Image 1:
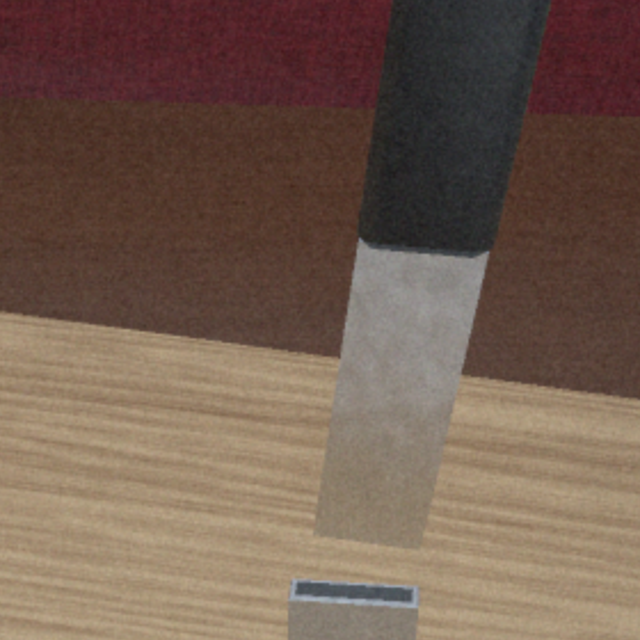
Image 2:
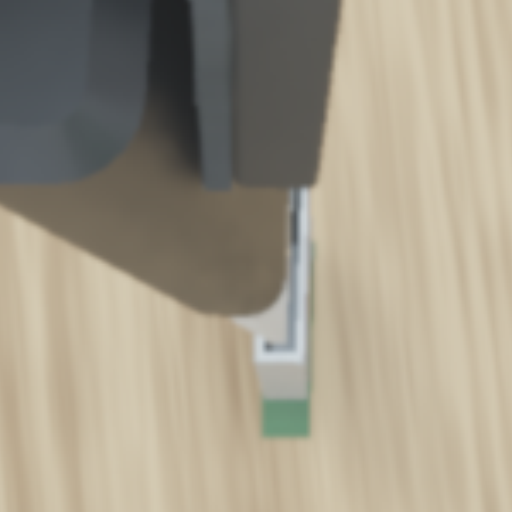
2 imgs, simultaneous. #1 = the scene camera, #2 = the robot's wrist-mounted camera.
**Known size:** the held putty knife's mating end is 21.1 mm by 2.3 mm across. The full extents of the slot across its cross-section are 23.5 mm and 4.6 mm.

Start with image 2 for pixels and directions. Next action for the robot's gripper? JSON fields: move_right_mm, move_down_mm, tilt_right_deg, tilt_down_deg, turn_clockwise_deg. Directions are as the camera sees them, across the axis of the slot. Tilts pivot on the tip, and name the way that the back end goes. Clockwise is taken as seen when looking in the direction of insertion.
{"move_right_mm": -0.5, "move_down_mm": -1.9, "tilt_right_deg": 3, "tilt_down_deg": -6, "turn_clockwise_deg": -1}
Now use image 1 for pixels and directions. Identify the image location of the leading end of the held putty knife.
(365, 541)
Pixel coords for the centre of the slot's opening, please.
(353, 591)
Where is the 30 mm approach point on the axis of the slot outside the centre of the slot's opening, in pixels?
(359, 468)
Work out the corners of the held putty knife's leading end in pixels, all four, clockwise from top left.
(313, 532), (419, 546), (419, 550), (313, 535)
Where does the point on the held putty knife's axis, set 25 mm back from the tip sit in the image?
(385, 438)
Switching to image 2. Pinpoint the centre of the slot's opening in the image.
(282, 268)
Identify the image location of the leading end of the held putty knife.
(284, 264)
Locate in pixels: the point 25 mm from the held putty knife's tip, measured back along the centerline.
(269, 243)
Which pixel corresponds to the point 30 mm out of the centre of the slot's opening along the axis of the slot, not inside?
(277, 220)
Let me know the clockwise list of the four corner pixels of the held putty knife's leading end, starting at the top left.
(283, 186), (291, 186), (285, 343), (277, 343)
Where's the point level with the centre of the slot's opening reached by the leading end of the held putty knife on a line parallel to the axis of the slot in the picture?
(286, 282)
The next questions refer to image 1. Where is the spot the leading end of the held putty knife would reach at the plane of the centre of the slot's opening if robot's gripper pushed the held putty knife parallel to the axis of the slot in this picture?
(363, 590)
